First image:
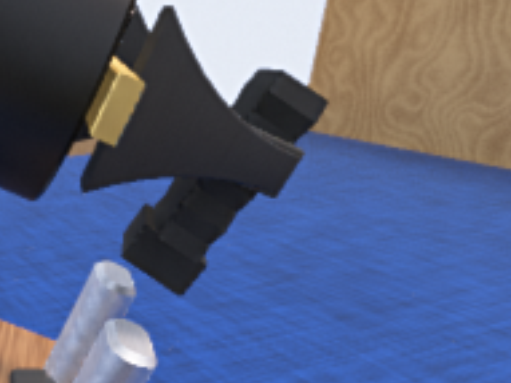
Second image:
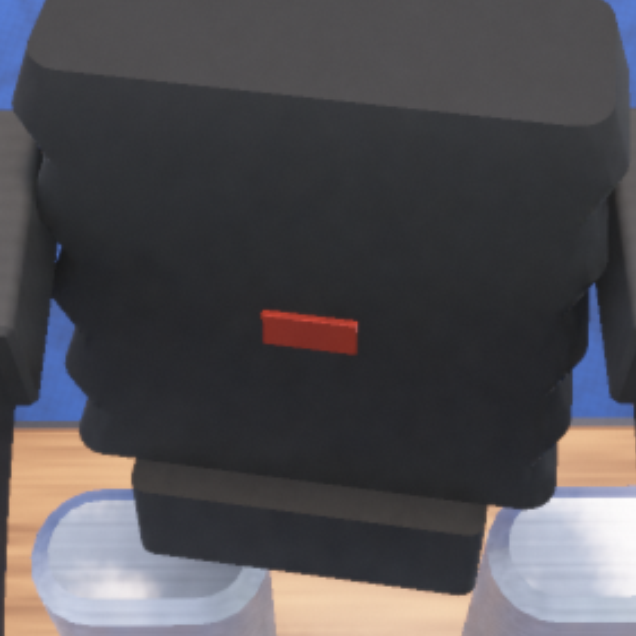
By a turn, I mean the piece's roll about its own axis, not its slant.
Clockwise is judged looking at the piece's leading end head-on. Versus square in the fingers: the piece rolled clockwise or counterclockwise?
counterclockwise
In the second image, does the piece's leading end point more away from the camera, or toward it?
away
